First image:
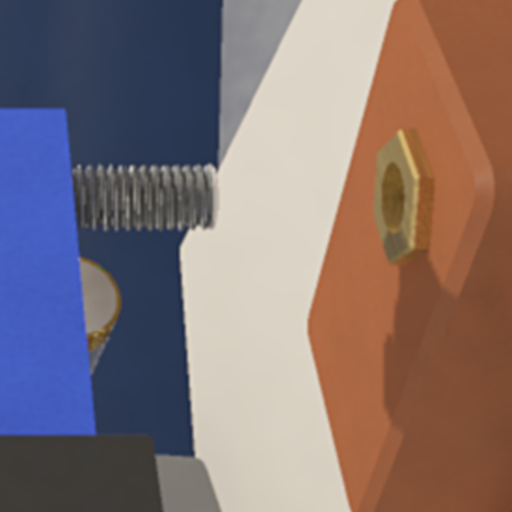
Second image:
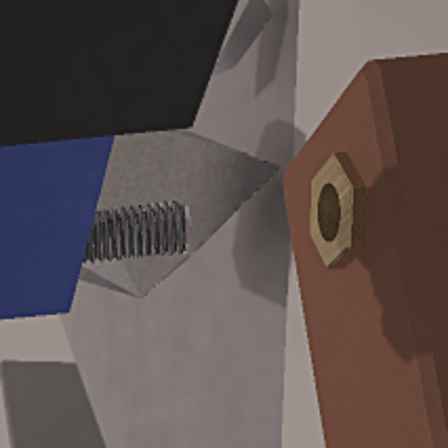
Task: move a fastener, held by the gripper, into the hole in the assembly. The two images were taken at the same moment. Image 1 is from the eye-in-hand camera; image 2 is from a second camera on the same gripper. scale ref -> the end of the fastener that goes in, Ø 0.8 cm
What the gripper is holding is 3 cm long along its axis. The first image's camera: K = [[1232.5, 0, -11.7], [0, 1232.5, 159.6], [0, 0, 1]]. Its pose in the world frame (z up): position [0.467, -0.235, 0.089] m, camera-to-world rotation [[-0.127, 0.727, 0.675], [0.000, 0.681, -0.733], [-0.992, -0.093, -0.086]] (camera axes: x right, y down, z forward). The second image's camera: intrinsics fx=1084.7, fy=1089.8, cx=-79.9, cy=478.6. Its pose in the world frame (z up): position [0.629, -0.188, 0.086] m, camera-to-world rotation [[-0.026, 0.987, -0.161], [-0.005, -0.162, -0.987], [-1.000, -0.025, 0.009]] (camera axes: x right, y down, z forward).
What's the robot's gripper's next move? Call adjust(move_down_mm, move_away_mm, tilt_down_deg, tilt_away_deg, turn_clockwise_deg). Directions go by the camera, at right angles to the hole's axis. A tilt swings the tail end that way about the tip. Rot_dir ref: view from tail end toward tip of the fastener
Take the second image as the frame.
adjust(0.0, 0.0, 0, 0, 0)
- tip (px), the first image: x=213, y=197
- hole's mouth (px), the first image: x=392, y=197
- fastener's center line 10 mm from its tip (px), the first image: x=128, y=197
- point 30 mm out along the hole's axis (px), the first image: x=139, y=197
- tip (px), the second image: x=184, y=227
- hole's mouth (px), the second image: x=328, y=212
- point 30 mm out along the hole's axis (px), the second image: x=124, y=233
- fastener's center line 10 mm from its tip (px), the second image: x=116, y=233
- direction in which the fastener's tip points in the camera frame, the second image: [0.99, -0.10, 0.01]
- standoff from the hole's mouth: 21 mm
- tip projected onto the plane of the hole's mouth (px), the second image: x=328, y=212
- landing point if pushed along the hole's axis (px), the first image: x=392, y=197
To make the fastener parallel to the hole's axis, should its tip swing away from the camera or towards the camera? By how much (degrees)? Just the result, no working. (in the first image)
0 degrees
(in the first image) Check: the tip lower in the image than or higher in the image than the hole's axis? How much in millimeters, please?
0 mm
